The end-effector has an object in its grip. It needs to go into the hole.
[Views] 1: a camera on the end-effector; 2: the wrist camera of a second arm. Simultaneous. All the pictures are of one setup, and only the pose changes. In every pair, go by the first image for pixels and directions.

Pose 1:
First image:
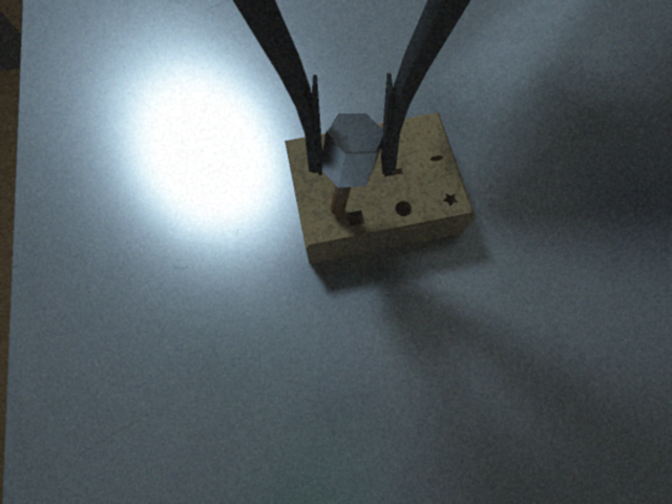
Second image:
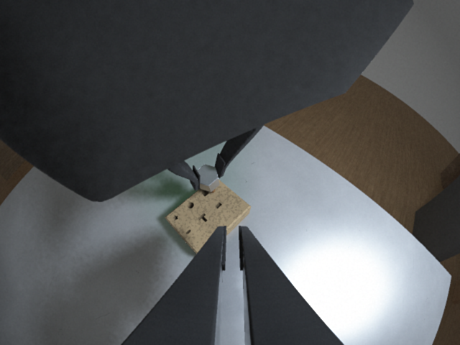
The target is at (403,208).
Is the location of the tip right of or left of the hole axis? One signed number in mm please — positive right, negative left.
-28.1
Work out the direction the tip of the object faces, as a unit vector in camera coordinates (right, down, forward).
[-0.14, 0.49, 0.86]
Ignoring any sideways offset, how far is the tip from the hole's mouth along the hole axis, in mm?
2.8 mm

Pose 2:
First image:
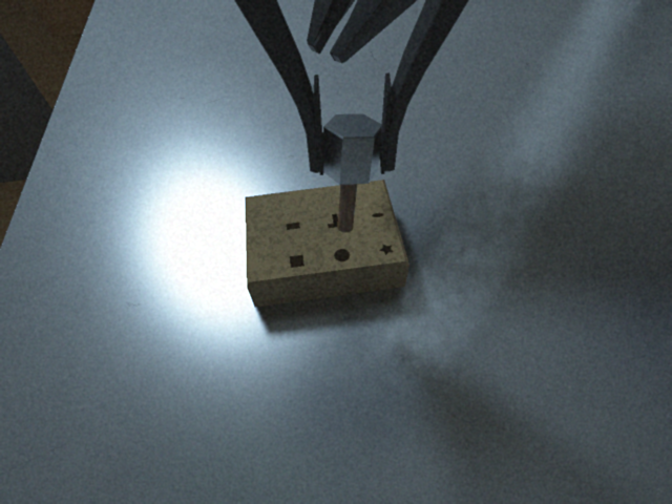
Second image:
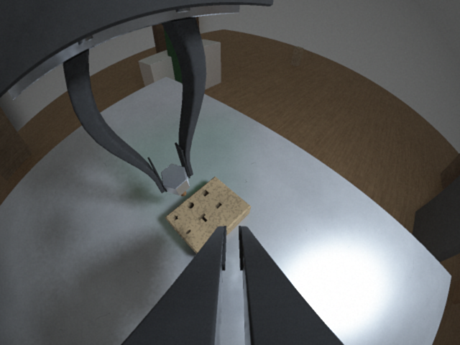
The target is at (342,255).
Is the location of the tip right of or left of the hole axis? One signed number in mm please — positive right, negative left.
1.7
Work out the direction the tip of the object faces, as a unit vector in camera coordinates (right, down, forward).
[-0.05, 0.74, 0.67]
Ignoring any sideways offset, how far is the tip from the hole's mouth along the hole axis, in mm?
24.2 mm

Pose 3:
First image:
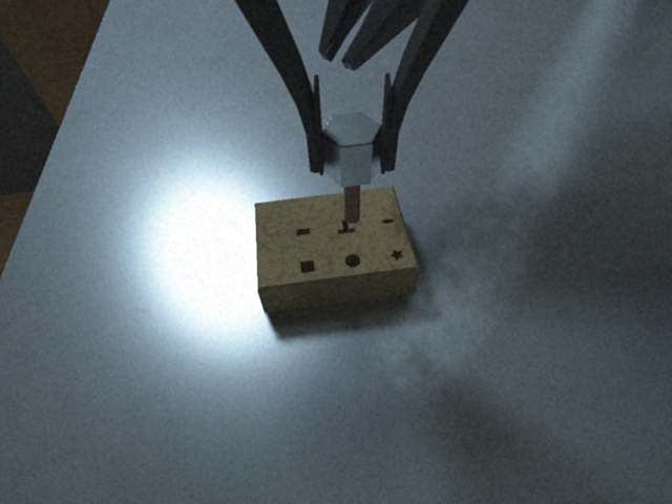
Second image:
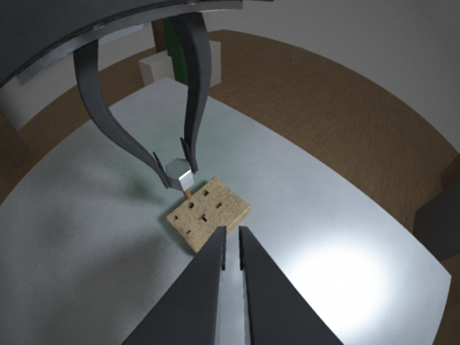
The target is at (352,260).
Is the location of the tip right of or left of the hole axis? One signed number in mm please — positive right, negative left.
-0.2
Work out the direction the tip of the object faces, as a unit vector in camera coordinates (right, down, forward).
[0.03, 0.61, 0.79]
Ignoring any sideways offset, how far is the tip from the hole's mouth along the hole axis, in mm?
25.5 mm

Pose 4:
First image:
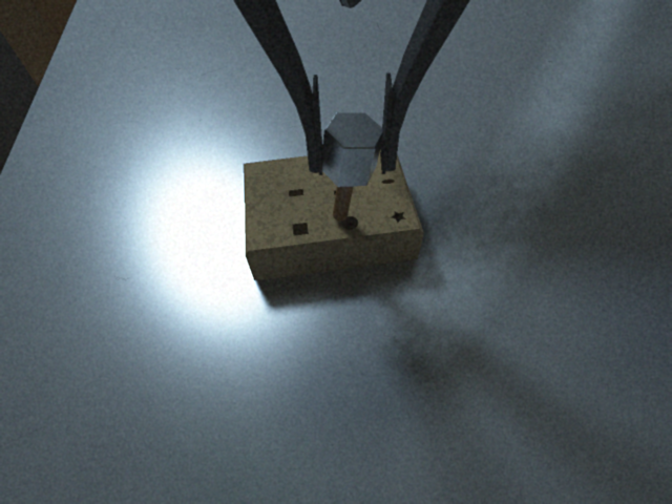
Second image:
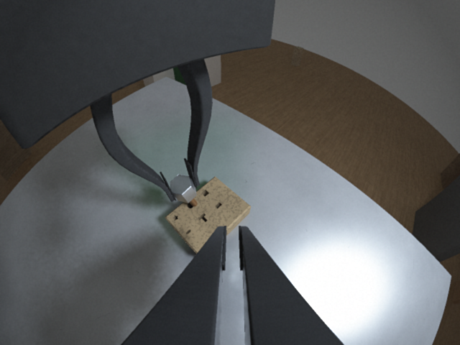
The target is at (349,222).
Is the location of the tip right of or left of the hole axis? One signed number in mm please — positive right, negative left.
-4.1
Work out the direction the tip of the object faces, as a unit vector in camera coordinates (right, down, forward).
[-0.10, 0.57, 0.82]
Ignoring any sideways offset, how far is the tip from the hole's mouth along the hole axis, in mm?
2.4 mm

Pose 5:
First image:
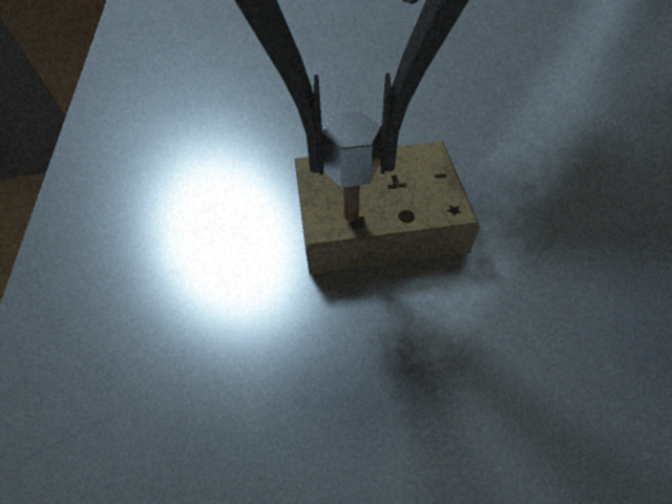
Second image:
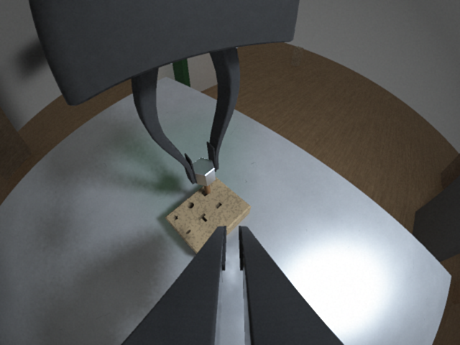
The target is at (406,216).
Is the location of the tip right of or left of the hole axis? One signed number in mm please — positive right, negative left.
-23.5
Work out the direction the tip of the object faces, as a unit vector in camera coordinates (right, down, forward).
[0.03, 0.58, 0.82]
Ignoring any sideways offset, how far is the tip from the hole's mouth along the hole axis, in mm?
2.8 mm

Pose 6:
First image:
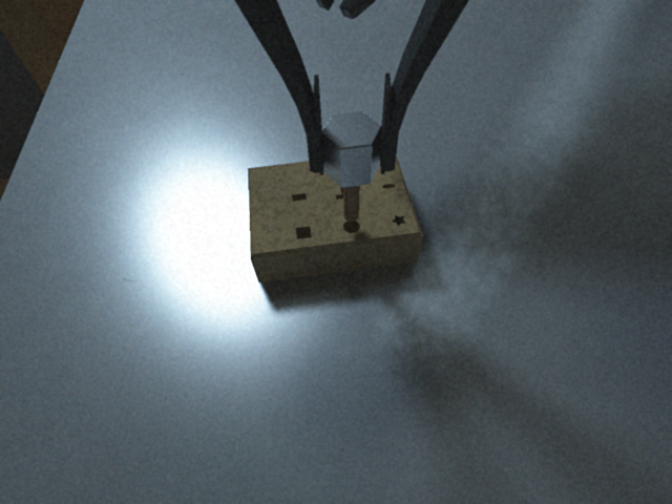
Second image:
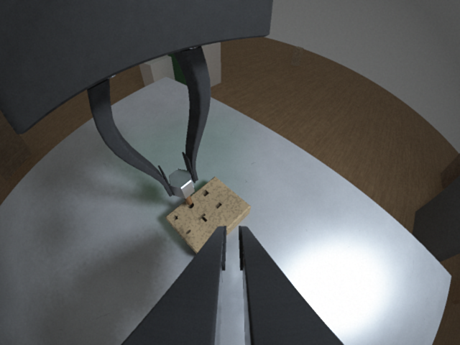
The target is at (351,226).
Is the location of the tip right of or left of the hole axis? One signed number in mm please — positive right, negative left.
0.0
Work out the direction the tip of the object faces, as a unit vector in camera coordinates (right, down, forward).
[0.03, 0.58, 0.82]
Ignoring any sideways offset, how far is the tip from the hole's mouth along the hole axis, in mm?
7.2 mm
